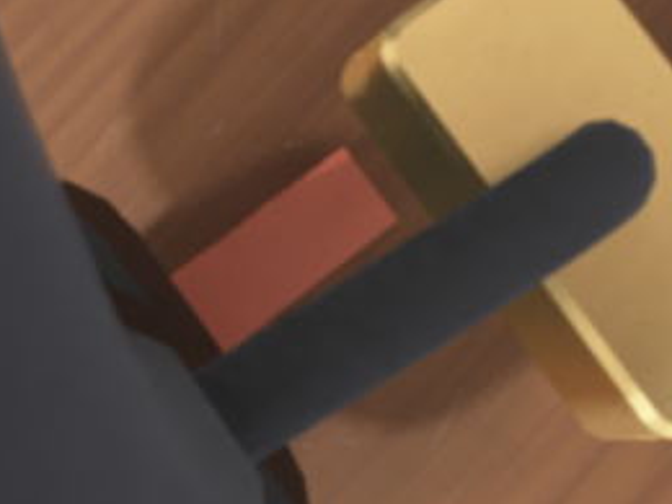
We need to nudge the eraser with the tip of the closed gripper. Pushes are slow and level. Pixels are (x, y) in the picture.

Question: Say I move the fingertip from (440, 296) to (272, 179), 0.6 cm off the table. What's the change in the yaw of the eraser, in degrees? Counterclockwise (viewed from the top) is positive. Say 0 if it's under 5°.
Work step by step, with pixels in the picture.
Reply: In the picture, it goes mostly left.
The center of mass is at (280, 250).
The push's line passes above the center of mass.
Pushing left, above the center of mass, turns it counterclockwise.
Answer: 54
